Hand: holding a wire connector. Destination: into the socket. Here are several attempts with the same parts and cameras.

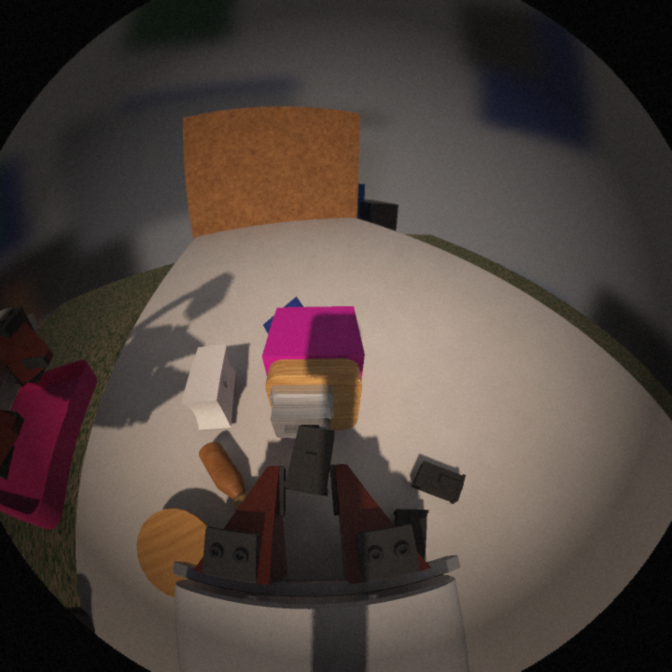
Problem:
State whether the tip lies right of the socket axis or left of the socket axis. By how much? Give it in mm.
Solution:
right, 7 mm

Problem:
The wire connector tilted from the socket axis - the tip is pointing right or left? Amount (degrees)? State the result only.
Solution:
right, 9°

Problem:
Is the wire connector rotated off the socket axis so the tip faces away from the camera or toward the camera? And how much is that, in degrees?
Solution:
toward, 7°

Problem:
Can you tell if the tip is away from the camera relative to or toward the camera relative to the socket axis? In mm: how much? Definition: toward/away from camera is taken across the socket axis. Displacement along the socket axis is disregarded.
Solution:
toward, 1 mm

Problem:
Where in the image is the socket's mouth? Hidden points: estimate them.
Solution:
(301, 428)

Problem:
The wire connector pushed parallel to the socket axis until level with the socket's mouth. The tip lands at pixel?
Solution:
(317, 427)

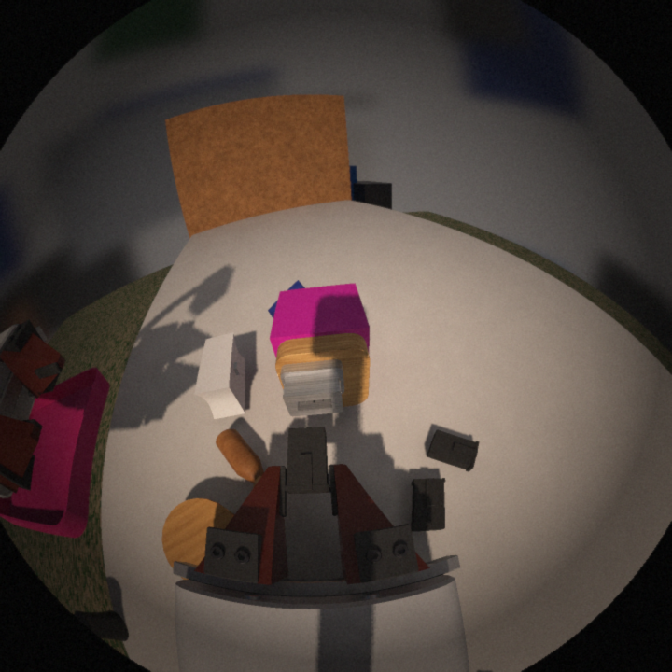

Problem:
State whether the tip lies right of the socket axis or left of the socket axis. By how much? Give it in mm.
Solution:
left, 3 mm

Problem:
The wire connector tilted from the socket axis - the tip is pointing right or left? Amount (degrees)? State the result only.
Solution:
right, 1°

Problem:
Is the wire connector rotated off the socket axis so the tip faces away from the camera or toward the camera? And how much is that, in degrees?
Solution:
toward, 4°

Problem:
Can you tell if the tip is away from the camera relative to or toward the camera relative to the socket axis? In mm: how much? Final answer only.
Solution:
away, 3 mm

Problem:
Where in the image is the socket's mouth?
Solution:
(314, 405)

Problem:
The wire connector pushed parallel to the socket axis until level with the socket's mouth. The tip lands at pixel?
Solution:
(307, 409)

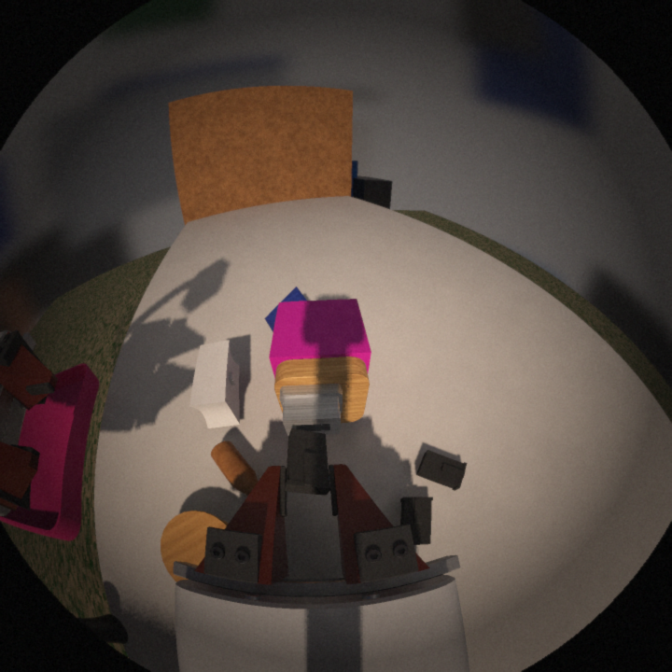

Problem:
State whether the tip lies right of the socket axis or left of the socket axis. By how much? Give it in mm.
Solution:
left, 3 mm

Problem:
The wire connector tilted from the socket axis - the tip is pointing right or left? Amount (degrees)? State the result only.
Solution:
0°

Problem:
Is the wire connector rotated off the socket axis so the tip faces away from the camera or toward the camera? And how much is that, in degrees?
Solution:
away, 12°

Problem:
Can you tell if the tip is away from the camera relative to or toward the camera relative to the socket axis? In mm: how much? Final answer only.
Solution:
toward, 1 mm

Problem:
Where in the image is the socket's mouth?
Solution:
(312, 428)

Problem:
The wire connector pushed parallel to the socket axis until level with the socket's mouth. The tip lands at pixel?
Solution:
(306, 427)

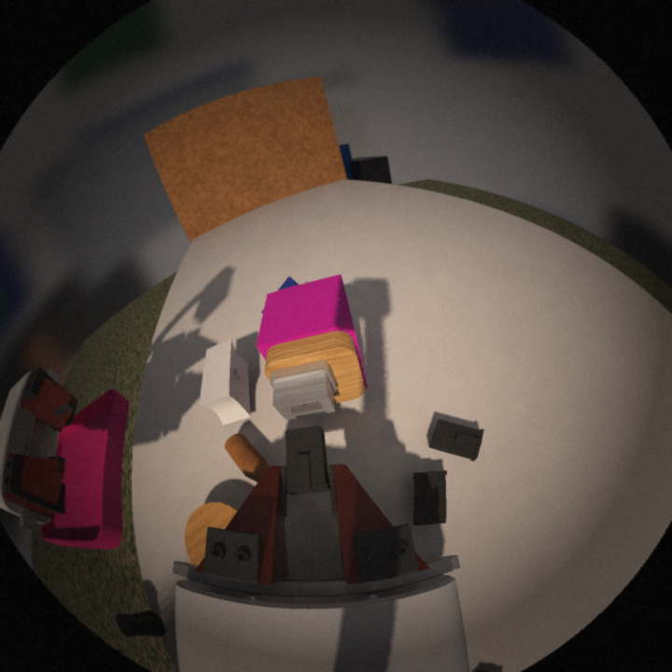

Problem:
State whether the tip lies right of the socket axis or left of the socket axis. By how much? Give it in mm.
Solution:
0 mm

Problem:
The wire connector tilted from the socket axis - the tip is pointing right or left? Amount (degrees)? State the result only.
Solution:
0°

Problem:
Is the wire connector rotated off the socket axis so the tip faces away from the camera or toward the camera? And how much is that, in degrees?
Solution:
0°

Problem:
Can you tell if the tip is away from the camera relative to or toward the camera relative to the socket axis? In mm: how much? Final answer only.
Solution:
0 mm

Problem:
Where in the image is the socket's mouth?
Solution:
(304, 408)

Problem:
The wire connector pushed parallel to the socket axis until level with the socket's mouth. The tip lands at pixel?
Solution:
(304, 408)

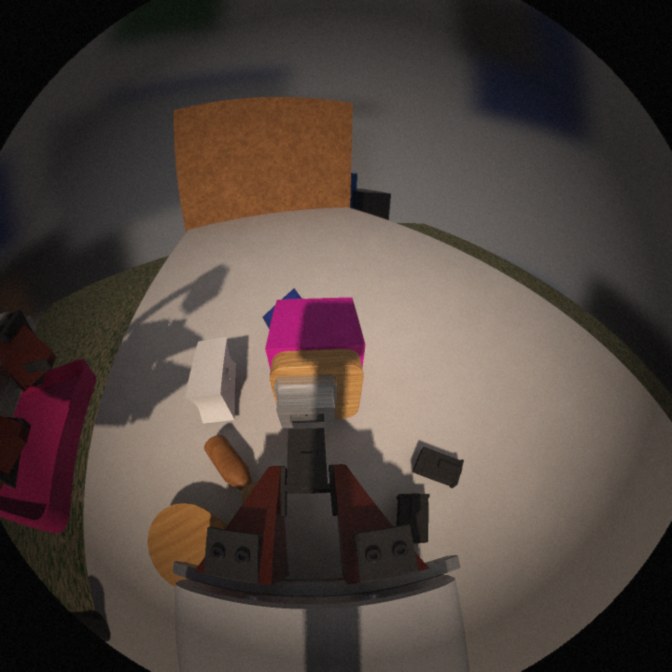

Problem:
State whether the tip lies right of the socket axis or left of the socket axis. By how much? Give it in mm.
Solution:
0 mm

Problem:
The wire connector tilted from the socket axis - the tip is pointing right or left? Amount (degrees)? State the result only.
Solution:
0°

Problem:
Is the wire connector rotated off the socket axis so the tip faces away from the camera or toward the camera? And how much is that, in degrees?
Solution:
0°

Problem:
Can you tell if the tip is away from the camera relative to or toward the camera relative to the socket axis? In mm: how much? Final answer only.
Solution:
0 mm

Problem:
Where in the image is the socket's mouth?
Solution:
(306, 418)

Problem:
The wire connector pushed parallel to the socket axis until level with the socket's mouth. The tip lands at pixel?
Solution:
(306, 418)

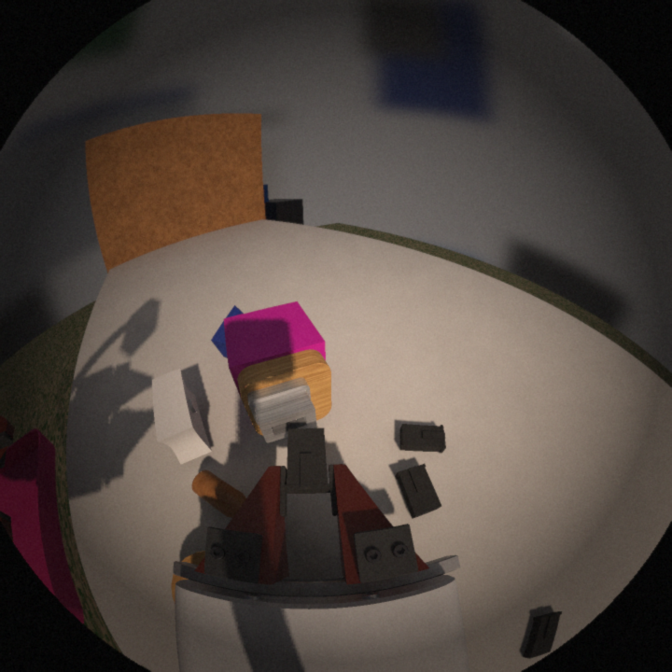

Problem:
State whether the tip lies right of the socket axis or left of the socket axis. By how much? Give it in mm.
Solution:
right, 6 mm

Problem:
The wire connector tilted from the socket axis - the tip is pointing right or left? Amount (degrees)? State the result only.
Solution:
right, 20°

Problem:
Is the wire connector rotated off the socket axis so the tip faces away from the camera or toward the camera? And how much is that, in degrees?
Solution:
0°

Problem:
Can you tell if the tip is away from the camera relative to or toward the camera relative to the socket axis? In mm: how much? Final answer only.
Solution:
away, 1 mm

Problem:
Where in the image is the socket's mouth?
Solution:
(289, 426)

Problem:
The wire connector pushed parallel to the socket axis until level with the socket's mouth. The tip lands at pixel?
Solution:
(302, 422)

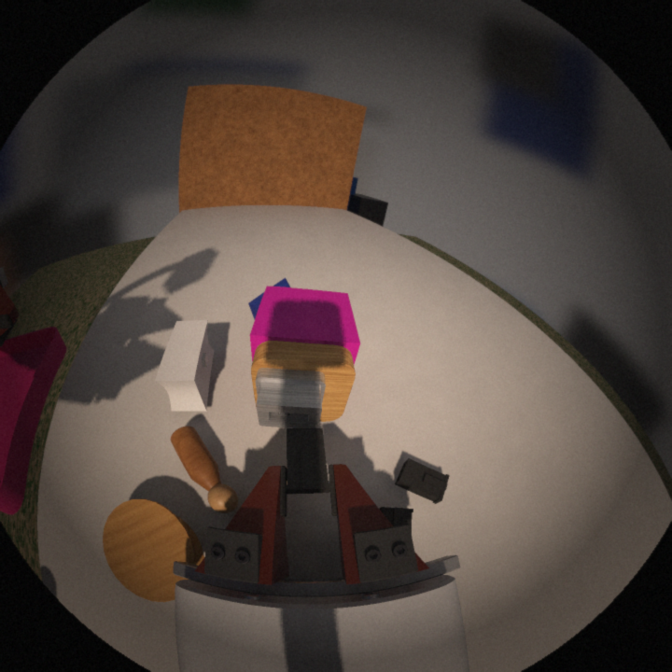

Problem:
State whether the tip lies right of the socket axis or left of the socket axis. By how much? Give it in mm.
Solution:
right, 7 mm

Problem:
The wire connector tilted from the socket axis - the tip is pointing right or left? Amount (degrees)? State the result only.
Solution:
left, 2°

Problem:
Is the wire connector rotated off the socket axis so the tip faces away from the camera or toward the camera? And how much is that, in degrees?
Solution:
0°

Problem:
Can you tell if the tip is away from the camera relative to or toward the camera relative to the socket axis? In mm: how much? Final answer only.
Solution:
away, 10 mm

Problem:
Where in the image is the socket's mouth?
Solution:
(288, 417)

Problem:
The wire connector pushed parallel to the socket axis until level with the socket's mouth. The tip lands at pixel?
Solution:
(304, 430)

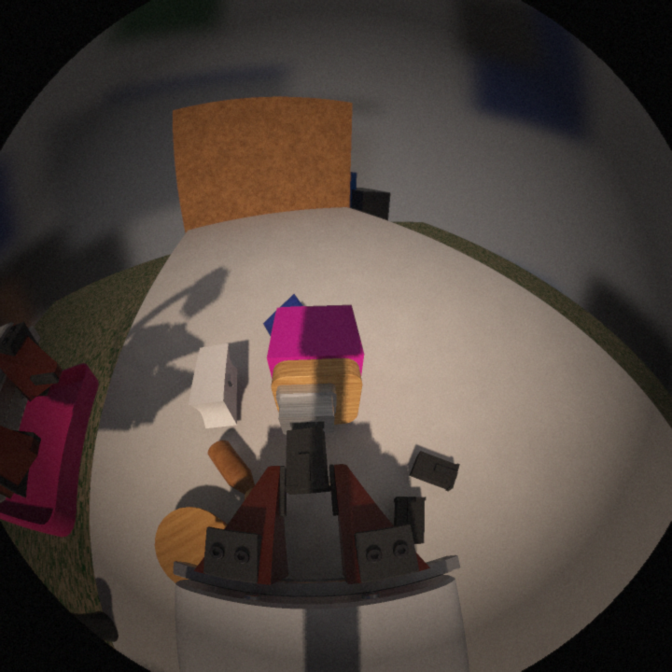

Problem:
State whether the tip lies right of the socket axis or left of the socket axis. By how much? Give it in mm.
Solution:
left, 1 mm

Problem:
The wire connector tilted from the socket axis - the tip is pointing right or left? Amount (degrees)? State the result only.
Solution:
left, 1°

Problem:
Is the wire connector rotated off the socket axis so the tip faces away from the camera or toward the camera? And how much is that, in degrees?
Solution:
toward, 2°

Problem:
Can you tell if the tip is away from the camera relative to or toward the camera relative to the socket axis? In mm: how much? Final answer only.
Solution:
toward, 7 mm

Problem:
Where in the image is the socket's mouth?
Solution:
(307, 425)

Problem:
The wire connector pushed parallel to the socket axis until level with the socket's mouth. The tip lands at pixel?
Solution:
(305, 418)
